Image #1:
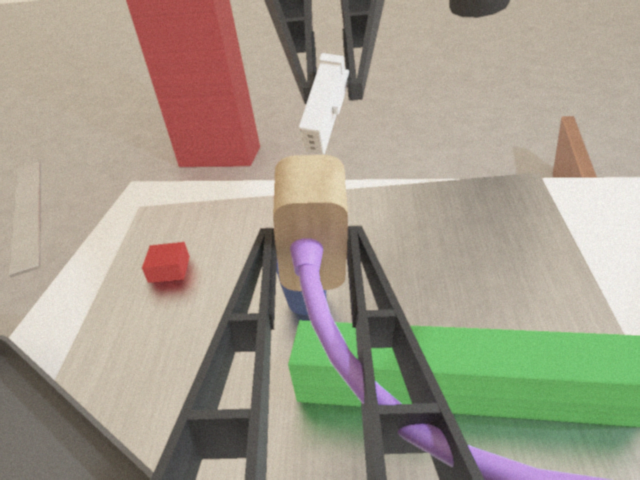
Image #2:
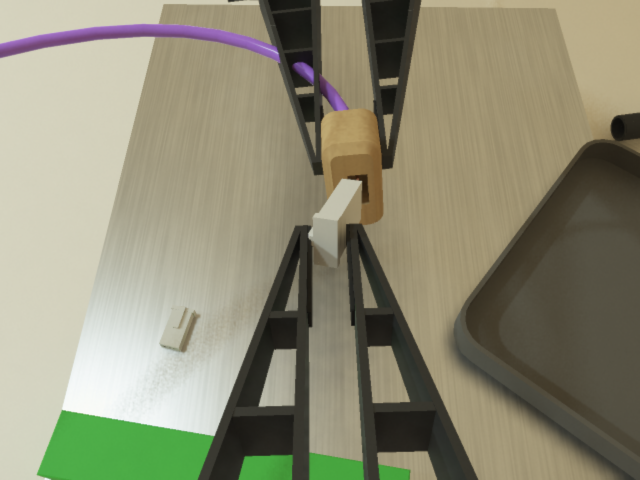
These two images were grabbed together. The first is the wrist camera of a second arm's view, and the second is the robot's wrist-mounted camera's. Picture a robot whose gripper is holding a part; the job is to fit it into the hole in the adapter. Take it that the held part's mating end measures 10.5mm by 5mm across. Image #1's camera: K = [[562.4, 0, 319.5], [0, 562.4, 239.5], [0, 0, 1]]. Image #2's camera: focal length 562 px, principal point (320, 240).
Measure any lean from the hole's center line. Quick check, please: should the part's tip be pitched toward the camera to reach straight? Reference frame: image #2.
Yes
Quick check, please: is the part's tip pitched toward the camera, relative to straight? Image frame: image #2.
No
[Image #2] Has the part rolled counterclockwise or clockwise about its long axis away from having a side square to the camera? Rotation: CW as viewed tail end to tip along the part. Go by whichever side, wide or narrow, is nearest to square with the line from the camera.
counterclockwise
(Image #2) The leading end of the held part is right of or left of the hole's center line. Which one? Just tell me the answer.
left
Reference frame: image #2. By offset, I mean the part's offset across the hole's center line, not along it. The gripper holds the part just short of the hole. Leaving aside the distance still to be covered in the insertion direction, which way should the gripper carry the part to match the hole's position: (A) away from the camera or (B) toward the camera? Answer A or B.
A
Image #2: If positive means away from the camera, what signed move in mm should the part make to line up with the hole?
+7.2 mm
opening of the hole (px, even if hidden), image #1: (305, 195)
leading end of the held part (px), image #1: (311, 142)
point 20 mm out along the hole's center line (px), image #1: (305, 140)
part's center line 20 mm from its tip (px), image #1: (332, 76)
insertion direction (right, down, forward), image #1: [0.03, 0.77, -0.64]
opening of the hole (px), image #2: (358, 190)
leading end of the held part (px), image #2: (351, 198)
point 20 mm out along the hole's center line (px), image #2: (362, 245)
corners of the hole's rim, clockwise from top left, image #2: (346, 175), (367, 174), (369, 204), (349, 205)
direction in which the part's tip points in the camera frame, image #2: [0.31, -0.50, 0.81]
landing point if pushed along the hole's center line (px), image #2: (350, 170)
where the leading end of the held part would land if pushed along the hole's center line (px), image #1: (312, 173)
